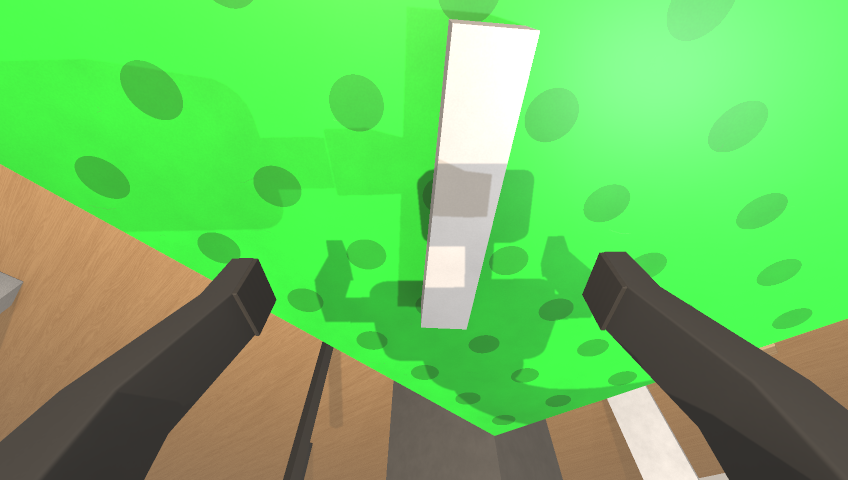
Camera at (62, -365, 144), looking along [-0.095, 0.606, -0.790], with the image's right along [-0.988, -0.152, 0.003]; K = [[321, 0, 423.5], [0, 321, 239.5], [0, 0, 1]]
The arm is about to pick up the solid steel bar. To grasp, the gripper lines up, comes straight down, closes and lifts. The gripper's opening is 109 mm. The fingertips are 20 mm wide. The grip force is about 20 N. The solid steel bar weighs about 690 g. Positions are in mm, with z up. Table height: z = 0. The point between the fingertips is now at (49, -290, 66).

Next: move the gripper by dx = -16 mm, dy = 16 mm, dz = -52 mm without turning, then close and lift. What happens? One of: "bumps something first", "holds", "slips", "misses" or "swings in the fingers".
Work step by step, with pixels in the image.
Open fingertips: (345, 233) and (562, 229)
Their height above the table: 14 mm
Way in: clear.
The fingers overlap it by 5 mm from their tips.
Width at the pads: 30 mm
Once gripped, the pads press on it about 5° from head-on.
Weight: about 690 g
Center of mass: (460, 214), 7 mm horizontally from the middle of where it's gripped
The pads can hold that.
Answer: holds

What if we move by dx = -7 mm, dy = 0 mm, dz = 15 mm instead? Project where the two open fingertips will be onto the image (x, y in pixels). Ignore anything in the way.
(273, 316) and (631, 310)

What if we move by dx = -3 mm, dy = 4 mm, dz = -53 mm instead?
(318, 208) and (546, 203)

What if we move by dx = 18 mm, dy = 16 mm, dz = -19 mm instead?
(245, 270) and (511, 265)

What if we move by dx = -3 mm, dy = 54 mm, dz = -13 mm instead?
(301, 341) and (531, 338)

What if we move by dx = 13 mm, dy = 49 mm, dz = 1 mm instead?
(252, 359) and (509, 355)
